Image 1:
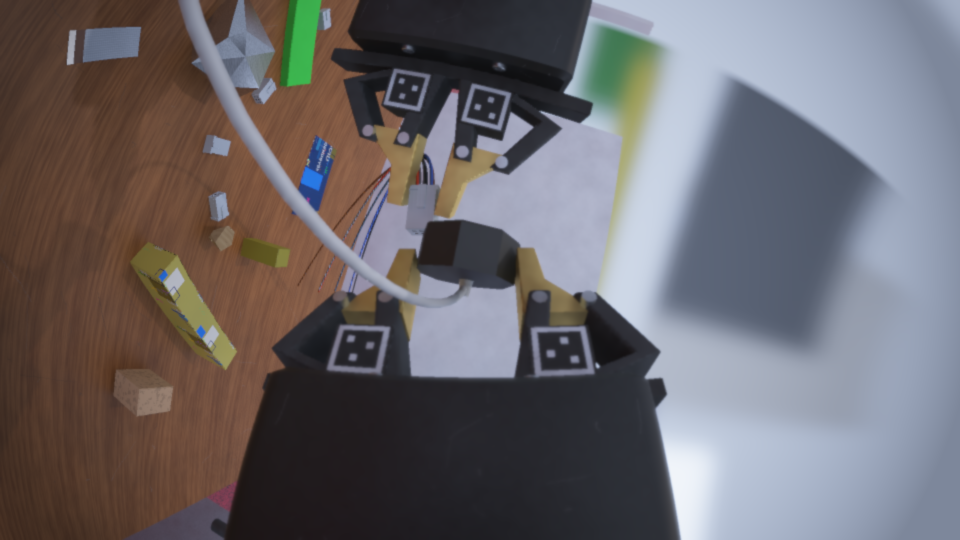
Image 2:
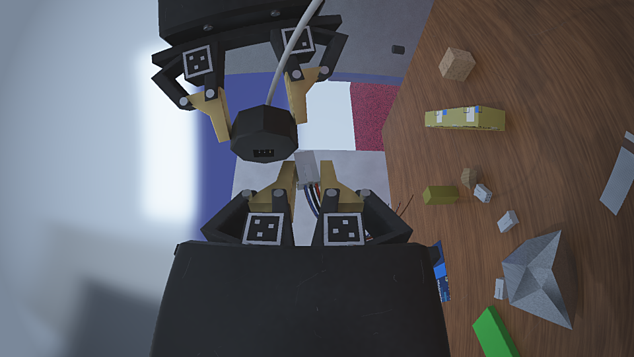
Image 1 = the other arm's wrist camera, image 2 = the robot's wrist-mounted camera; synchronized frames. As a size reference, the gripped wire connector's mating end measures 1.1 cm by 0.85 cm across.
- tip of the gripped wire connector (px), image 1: (421, 232)
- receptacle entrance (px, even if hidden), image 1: (473, 239)
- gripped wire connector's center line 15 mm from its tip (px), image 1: (424, 197)
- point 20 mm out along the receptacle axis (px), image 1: (482, 192)
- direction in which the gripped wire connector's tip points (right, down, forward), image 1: [-0.05, 0.98, -0.20]
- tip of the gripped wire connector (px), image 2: (302, 154)
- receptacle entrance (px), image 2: (263, 153)
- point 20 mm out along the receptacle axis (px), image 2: (264, 187)
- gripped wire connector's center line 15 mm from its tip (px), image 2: (308, 179)
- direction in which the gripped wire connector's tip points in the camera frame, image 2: [-0.22, -0.91, 0.34]
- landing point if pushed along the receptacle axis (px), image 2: (302, 153)
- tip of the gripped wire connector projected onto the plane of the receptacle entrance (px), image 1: (421, 234)
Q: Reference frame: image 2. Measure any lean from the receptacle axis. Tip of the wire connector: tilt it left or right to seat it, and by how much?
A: Right by 7°
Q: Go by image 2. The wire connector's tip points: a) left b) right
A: a
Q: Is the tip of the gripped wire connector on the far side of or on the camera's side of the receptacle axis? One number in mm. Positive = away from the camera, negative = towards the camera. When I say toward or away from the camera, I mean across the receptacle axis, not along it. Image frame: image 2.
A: 2.3
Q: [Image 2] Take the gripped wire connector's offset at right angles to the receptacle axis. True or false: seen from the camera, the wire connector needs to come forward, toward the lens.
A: True
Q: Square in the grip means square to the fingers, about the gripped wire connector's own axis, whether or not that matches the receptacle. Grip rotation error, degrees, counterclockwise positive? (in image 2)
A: -9°
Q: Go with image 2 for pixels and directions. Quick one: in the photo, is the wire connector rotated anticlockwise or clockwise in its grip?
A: It's rotated clockwise in its grip.
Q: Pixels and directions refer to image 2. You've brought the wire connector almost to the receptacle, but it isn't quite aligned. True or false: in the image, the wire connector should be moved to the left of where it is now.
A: True
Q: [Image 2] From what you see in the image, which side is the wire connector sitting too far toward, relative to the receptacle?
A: The right
